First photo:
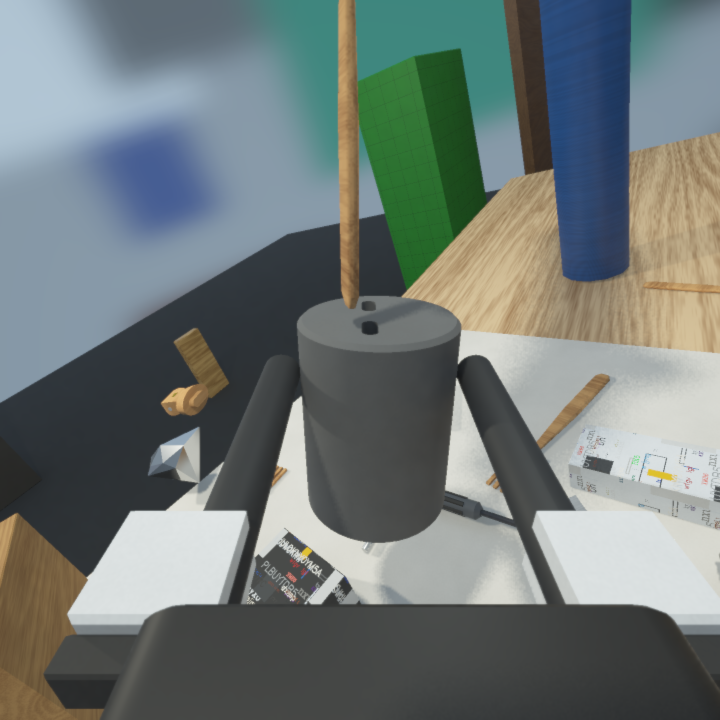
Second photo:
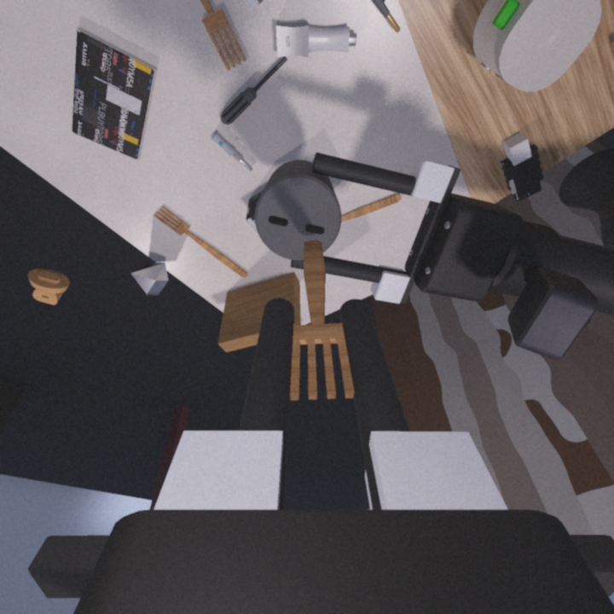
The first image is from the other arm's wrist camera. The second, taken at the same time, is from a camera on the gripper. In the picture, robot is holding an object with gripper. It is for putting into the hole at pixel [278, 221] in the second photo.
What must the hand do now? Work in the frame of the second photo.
Twist the object 16° clockwise, as seen from its back end. Move the object 22.9 mm left and 9.4 mm towards the camera. Then push it straight in.
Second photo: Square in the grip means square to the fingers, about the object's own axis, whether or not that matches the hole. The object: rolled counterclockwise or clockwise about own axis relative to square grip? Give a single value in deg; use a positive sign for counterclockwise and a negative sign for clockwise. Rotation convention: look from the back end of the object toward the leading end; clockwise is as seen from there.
3
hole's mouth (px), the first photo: [368, 305]
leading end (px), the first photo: [350, 305]
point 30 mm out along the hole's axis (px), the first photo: [369, 221]
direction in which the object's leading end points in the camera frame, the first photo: [0.00, 0.92, 0.39]
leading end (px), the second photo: [312, 241]
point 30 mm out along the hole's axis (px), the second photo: [274, 235]
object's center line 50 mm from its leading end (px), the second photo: [314, 273]
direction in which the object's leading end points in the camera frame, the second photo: [-0.01, -0.47, 0.88]
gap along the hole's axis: 7.2 mm
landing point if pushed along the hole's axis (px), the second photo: [312, 238]
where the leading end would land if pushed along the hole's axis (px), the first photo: [350, 327]
